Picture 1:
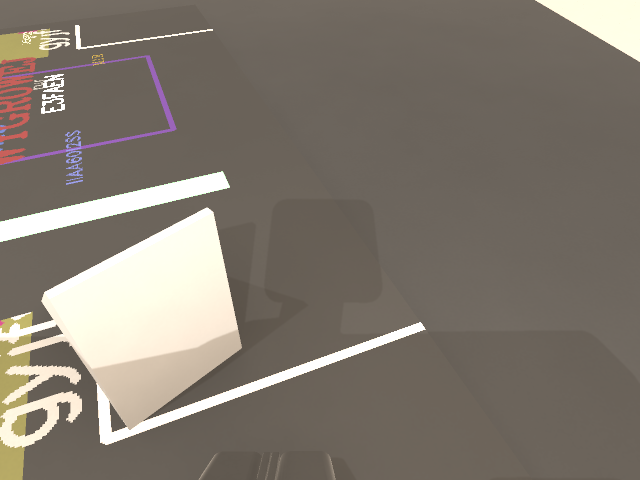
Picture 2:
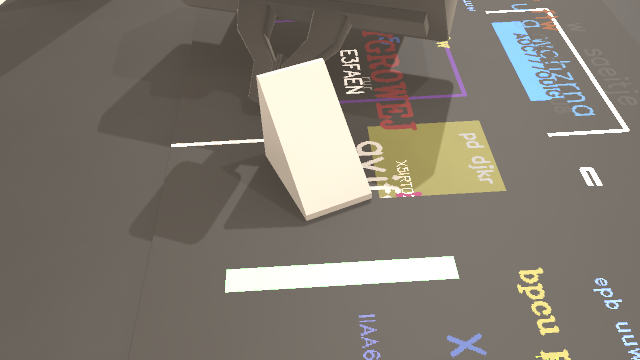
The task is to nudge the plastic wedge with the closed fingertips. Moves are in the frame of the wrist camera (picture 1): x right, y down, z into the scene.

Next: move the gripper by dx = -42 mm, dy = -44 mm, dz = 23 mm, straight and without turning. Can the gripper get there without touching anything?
No
